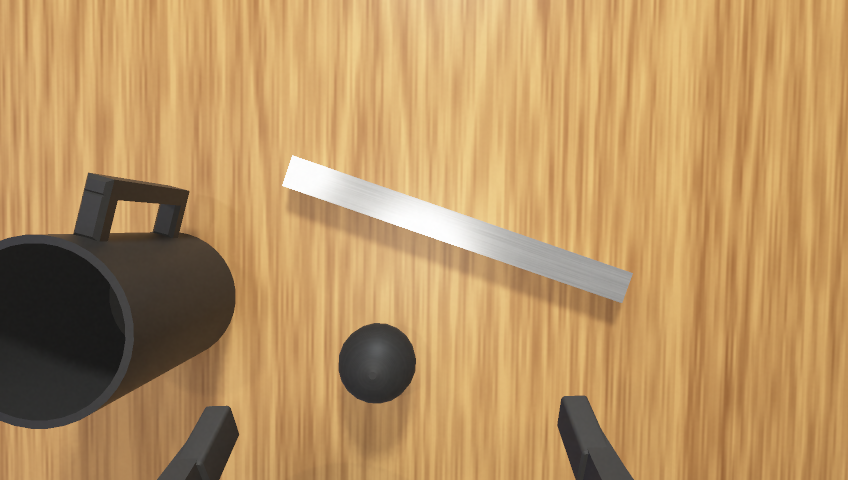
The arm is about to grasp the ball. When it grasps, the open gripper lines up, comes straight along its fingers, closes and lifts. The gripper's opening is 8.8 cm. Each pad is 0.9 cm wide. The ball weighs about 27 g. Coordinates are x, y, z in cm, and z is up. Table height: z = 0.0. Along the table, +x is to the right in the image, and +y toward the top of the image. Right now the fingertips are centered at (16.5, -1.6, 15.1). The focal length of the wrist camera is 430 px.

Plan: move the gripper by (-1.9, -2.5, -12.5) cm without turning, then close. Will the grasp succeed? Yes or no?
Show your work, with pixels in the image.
Open fingertips: (300, 364) and (456, 360)
Their height above the table: 2.7 cm
Way in: clear.
The fingers overlap it by 1.9 cm from their tips.
Width at the pads: 4.2 cm
Once gripped, the pads press on it about 10° from head-on.
Weight: about 27 g
Center of mass: (377, 362)
The pads can hold that.
Answer: Yes
